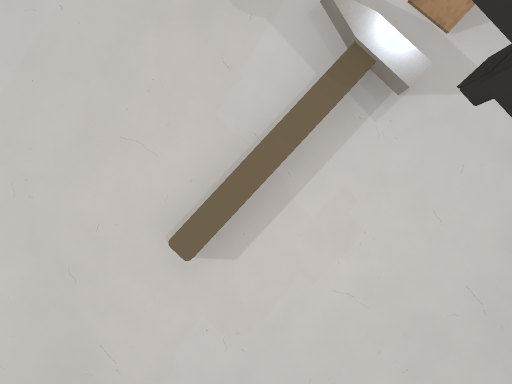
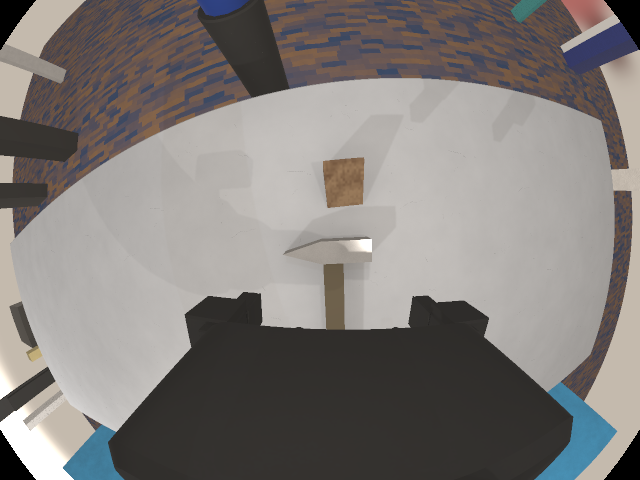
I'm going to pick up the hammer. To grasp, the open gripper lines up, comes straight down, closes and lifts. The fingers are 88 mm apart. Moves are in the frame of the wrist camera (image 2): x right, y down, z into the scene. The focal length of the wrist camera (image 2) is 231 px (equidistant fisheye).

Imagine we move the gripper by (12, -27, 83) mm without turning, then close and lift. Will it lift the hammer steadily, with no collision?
No.

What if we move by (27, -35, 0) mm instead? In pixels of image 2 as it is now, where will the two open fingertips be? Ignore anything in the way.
(307, 248) and (451, 251)

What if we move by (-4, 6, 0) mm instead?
(255, 316) and (402, 320)

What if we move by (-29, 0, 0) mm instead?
(216, 305) and (362, 313)

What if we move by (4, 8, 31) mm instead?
(277, 305) and (398, 307)

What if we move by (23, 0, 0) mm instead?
(300, 308) and (442, 306)

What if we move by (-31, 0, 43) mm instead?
(237, 290) and (351, 295)

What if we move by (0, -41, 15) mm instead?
(266, 237) and (403, 241)

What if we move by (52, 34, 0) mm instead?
(350, 359) and (470, 347)
